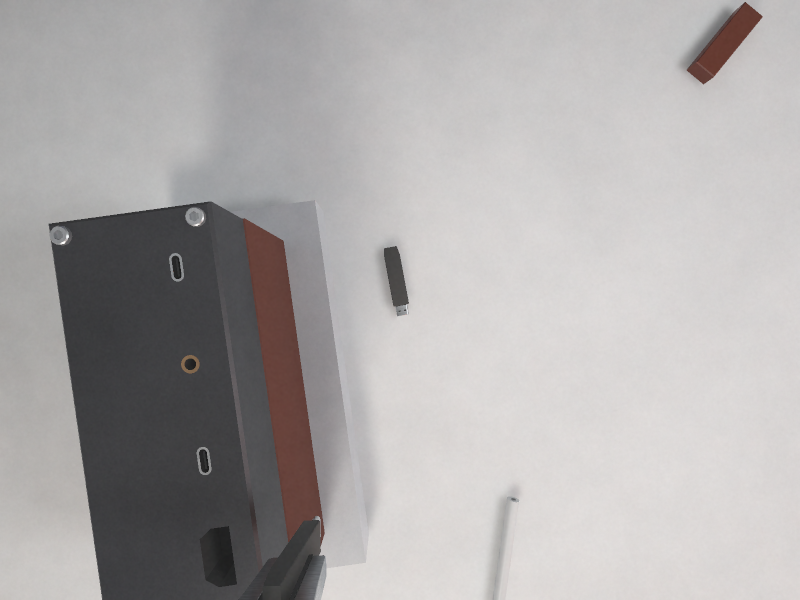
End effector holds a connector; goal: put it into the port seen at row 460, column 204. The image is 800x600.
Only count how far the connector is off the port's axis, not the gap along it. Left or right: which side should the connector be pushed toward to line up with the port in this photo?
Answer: left

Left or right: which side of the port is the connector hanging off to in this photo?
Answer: right

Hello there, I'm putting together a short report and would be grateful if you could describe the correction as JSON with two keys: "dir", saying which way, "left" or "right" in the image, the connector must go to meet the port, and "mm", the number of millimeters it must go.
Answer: {"dir": "left", "mm": 41.8}

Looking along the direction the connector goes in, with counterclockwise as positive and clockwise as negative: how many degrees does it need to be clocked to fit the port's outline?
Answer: 5°

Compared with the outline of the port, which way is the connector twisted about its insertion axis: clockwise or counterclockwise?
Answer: It's twisted clockwise.

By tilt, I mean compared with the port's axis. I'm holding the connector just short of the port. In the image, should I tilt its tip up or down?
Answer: Up

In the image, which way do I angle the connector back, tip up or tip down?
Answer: Tip up

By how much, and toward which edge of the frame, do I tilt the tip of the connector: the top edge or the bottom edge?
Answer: 7° toward the top edge

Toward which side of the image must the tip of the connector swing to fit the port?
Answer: Left

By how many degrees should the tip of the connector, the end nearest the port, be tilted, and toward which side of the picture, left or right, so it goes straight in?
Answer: 4° to the left

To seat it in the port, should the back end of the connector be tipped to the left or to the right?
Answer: right

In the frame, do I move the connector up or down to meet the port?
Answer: up

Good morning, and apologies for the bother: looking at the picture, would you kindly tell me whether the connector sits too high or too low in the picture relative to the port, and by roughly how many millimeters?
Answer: Too low, by 22.9 mm
